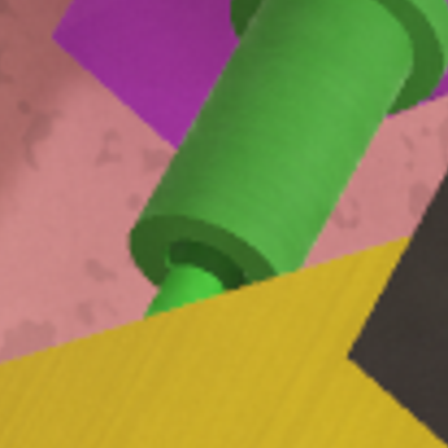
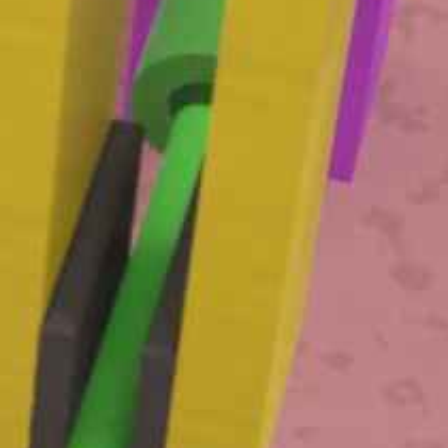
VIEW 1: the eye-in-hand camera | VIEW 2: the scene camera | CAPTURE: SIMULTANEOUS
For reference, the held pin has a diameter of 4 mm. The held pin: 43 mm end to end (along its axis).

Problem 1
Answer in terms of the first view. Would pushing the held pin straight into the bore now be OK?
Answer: Yes. It's lined up and straight, so push it straight in.
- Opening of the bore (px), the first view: (204, 269)
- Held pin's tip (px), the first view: (196, 285)
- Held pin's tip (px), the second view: (204, 127)
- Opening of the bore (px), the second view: (207, 115)
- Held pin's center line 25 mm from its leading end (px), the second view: (119, 395)
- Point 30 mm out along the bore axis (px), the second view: (104, 439)
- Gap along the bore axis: 1 mm
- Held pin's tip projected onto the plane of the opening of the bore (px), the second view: (208, 115)
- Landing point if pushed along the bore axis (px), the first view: (205, 269)
